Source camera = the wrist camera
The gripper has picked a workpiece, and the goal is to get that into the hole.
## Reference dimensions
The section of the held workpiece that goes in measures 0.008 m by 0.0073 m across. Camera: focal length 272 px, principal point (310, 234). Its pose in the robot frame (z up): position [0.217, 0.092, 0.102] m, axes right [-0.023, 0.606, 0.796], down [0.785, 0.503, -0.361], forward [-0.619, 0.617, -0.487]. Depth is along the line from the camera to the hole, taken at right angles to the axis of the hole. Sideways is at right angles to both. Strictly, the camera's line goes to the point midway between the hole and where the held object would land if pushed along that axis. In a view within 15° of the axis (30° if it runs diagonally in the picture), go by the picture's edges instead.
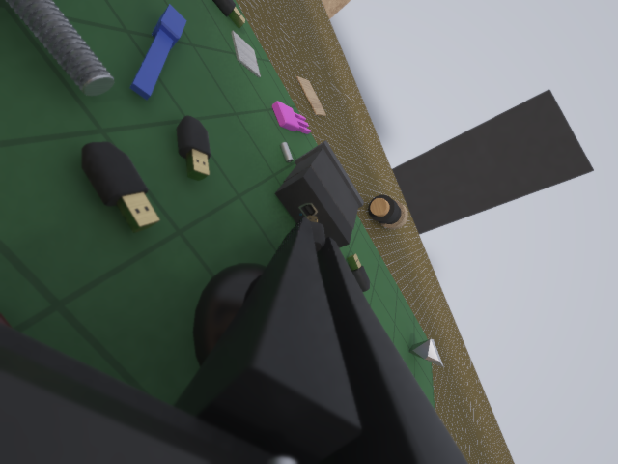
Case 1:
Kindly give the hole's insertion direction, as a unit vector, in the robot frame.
[-0.93, 0.36, 0.00]
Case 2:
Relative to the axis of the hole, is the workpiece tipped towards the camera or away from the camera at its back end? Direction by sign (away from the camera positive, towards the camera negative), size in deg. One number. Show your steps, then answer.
Tip at (311, 220)
10 mm back along its center line: (311, 227)
If it were straight, that would be at (307, 228)
The difference has a component of 2.2 px towards the camera
At about 1.27 px/mm, that's 2.2 / 1.27 = 1.7 mm
Its back end leans asin(1.7 / 10) = 10° that way, so its tip points away from the camera
Answer: -10
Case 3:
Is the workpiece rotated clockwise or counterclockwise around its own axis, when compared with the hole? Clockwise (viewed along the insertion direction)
counterclockwise
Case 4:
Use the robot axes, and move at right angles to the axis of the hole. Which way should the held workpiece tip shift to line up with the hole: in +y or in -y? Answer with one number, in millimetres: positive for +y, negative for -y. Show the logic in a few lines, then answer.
Move right ≈ -4.7 mm, along [0.31, 0.79, 0.54]
Move away from the camera ≈ -3.6 mm, along [0.20, 0.50, -0.84]
y: -4.7 × 0.79 + -3.6 × 0.5 = -5.5 mm
Answer: -5.5
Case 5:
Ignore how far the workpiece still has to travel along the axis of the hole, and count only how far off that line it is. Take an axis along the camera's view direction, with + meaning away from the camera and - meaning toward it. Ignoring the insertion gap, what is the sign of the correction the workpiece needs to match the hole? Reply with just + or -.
-
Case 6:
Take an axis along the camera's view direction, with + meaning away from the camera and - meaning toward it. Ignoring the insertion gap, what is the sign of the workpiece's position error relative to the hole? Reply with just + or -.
+
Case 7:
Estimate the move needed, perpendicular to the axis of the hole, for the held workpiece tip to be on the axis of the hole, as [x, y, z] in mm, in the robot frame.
[-2.1, -5.5, 0.5]
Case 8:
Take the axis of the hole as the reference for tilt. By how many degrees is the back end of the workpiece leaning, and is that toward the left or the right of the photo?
13°, toward the right.
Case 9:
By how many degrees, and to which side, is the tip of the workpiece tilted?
13° to the left
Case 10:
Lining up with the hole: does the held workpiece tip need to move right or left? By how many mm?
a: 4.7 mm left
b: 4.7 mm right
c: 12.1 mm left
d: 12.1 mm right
a
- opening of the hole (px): (308, 210)
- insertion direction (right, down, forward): [0.24, -0.55, 0.80]
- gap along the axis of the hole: 4.0 mm
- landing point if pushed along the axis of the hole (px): (312, 217)
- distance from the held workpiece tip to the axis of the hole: 5.9 mm
